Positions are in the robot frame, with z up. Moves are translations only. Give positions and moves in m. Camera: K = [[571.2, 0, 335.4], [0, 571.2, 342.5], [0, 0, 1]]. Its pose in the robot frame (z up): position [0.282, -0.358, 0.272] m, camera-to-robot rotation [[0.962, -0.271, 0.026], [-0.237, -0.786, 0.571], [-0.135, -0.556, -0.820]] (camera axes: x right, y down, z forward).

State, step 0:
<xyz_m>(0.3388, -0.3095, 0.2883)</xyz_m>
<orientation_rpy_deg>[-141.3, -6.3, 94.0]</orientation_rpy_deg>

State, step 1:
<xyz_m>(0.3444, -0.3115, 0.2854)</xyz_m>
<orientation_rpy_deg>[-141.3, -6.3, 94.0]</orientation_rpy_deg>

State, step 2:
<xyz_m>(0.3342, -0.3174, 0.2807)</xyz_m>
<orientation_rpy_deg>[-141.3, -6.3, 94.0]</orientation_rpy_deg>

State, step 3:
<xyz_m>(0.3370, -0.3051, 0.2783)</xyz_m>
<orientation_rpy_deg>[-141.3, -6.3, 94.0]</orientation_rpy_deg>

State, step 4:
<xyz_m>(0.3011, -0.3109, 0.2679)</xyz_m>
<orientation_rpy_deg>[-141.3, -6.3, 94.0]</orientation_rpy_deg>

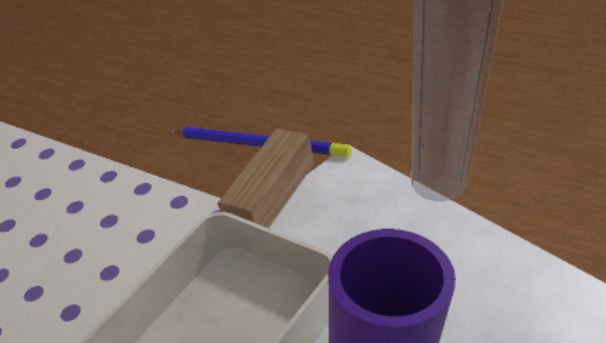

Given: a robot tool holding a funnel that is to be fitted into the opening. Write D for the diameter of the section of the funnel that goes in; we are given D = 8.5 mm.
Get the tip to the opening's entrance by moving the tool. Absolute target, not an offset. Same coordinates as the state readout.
(0.2942, -0.3111, 0.2535)
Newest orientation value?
[-141.3, -6.3, 94.0]
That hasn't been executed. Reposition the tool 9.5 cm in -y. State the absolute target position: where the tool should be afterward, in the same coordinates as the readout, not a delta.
(0.3011, -0.4059, 0.2679)
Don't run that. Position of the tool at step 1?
(0.3444, -0.3115, 0.2854)
